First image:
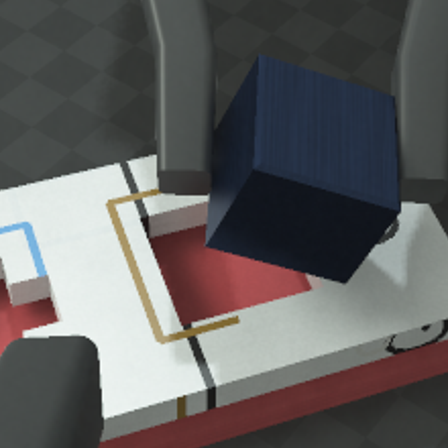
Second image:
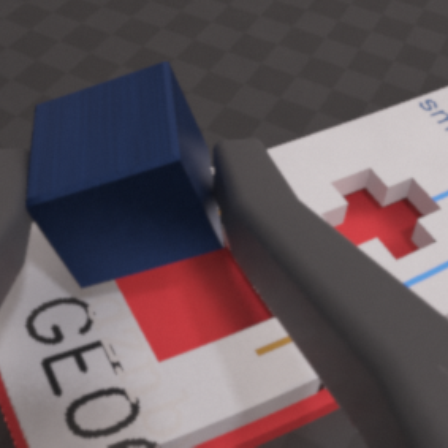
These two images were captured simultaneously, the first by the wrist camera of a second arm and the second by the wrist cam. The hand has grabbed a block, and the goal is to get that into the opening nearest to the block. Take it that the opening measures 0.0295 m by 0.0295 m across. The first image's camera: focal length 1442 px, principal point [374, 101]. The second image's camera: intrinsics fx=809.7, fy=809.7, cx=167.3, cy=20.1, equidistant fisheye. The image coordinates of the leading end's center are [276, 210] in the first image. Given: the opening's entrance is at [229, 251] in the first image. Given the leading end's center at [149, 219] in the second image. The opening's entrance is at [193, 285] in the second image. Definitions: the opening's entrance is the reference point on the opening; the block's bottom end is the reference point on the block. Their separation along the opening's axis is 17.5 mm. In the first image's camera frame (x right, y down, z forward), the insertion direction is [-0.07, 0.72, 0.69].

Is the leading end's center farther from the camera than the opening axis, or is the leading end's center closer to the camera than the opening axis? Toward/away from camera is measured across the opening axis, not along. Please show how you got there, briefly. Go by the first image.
The first image: leading end at [276, 210], opening at [229, 251]
The second image: leading end at [149, 219], opening at [193, 285]
Let g be the gap along the axis, d the offset away from the first image's camera, and s the offset to the right in the first image
s ≈ 9.1 mm
In the first image it looks 8.0 mm out along the axis: 0.65 g + 0.76 d - 0.02 s = 8.0
In the second image it looks 12.7 mm out along the axis: 0.6 g - 0.79 d - 0.13 s = 12.7
Solving: g = 17.6 mm, d = -4.2 mm
Answer: Closer
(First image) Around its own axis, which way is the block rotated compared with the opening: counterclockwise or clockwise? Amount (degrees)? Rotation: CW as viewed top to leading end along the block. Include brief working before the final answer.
Across its leading end, its midline runs from [212, 192] to [338, 227]
Matched to the opening, that would run from [215, 212] to [334, 208]
So it's rolled about 21° clockwise
Answer: Clockwise, 21°
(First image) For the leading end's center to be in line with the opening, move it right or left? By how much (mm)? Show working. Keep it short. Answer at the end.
Leading end at [276, 210], opening at [229, 251]
Gap along the axis ≈ 17.5 mm
Pushed straight in, it lands at [274, 268]
Its miss has a component of 44.8 px right
Scale that way ≈ 4.94 px/mm
Offset = 44.8 / 4.94 = 9.1 mm
Answer: Left, 9.1 mm
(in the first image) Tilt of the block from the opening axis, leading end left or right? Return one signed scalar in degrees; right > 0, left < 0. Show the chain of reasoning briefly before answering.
Leading end at [276, 210]
20 mm back along its center line: [318, 147]
If it were straight, that would be at [279, 137]
The difference has a component of 39.2 px right
At about 5.42 px/mm, that's 39.2 / 5.42 = 7.2 mm
Its top leans asin(7.2 / 20) = 21° that way, so its leading end points left
Answer: -21
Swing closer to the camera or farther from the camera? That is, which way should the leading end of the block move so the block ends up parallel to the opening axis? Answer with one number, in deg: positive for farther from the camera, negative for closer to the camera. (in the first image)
-3
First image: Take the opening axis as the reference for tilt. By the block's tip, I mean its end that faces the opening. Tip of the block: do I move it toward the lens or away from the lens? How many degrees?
Toward the lens, 3°
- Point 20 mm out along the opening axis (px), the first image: [230, 184]
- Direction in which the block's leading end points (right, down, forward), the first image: [-0.43, 0.63, 0.65]
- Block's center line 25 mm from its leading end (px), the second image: [99, 129]
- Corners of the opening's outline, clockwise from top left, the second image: [102, 257], [223, 217], [288, 312], [158, 363]
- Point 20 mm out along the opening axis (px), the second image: [197, 223]
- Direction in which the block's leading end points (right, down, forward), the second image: [0.35, 0.79, 0.51]
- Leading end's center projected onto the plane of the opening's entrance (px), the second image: [149, 272]
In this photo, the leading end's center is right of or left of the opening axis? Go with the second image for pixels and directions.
Left
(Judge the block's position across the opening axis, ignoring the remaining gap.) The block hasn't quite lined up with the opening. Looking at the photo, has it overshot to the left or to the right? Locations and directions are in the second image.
It has overshot to the left.
